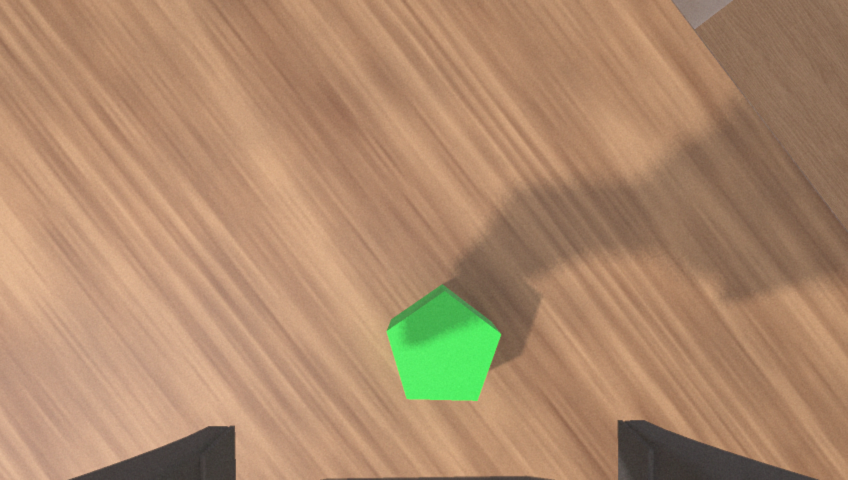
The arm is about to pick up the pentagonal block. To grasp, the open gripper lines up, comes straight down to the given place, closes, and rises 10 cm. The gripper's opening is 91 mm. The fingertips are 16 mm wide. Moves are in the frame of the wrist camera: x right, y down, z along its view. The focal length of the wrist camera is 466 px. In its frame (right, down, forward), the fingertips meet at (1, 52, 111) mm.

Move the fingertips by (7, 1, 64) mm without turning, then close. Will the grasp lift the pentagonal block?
Yes

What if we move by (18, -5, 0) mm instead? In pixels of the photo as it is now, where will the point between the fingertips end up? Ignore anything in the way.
(503, 435)

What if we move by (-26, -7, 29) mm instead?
(340, 387)

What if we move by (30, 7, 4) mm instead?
(549, 475)

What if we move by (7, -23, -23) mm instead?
(464, 390)
